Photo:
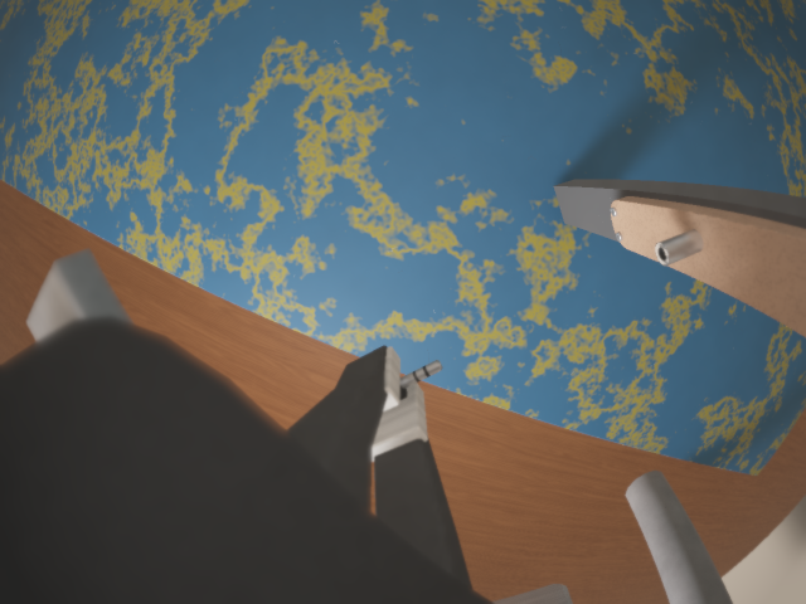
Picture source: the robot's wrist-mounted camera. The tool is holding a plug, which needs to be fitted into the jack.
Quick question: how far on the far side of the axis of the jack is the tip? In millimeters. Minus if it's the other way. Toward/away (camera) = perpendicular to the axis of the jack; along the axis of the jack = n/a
7

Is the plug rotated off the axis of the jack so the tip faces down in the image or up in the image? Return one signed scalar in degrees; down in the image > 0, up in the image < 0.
-10

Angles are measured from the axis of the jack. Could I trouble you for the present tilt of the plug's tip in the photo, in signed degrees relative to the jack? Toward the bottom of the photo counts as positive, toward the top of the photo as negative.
-10°
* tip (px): (440, 364)
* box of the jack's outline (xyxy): [658, 247, 666, 261]
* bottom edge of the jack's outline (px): (664, 260)
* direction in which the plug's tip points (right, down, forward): [0.86, -0.48, -0.17]
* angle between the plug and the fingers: 90°
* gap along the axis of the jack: 75 mm
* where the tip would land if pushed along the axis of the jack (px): (661, 283)
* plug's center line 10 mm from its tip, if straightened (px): (409, 373)
